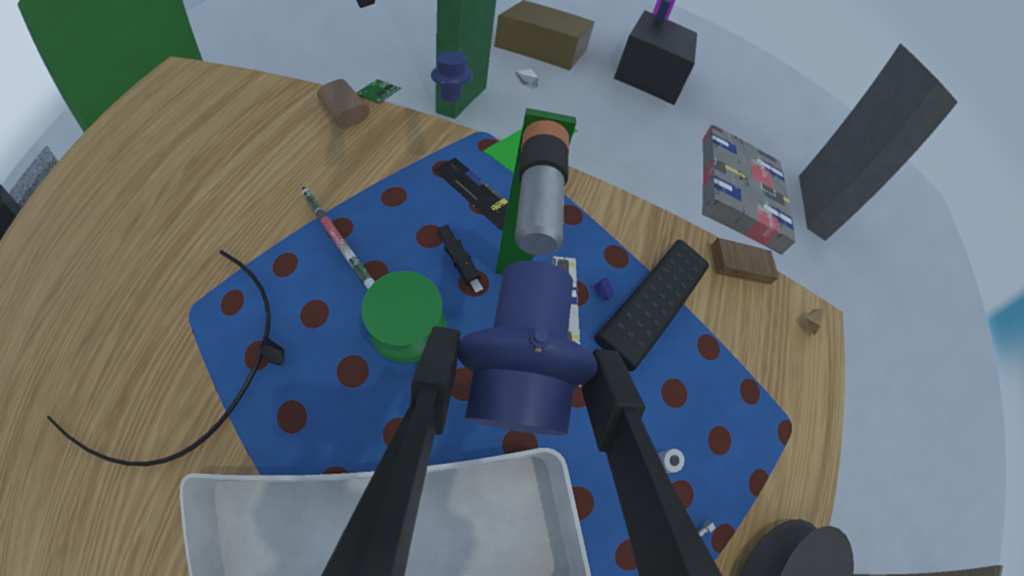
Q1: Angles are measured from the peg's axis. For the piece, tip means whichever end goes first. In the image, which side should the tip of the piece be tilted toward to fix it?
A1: Left
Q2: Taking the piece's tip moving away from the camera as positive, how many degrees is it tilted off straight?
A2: -4°
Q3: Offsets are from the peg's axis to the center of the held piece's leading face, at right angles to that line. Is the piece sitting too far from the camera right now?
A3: No
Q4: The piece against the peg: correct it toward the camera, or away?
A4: away
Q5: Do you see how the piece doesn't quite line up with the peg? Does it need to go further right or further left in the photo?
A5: It needs to go further left.
